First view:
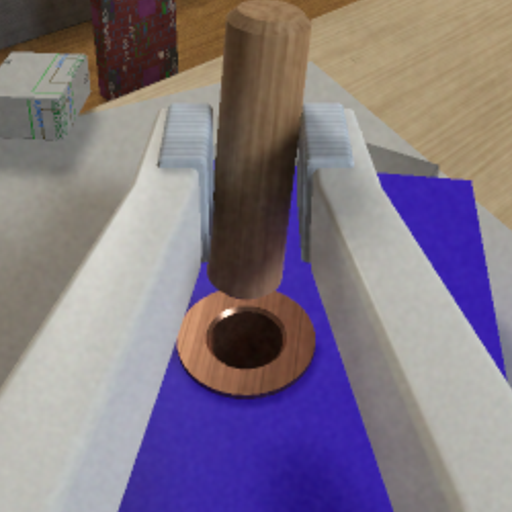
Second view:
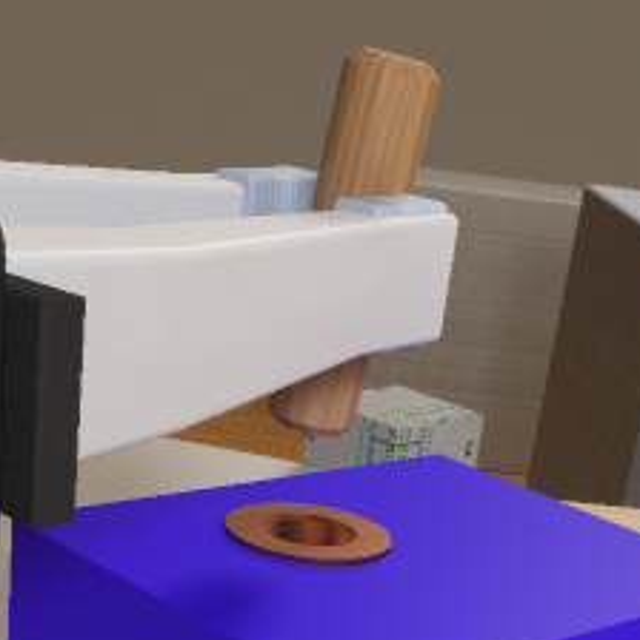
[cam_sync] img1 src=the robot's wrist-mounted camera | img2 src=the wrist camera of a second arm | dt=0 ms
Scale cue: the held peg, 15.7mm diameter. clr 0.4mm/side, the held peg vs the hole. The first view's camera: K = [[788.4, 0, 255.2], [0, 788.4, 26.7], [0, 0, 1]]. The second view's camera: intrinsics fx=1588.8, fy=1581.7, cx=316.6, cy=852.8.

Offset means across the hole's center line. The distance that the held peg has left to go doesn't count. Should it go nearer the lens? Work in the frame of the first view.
No
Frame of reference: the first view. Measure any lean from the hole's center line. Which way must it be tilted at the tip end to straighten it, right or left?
right
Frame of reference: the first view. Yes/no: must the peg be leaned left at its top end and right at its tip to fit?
yes
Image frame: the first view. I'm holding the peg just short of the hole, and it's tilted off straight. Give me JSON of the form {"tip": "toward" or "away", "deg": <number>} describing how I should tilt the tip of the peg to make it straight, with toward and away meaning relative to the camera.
{"tip": "away", "deg": 4}
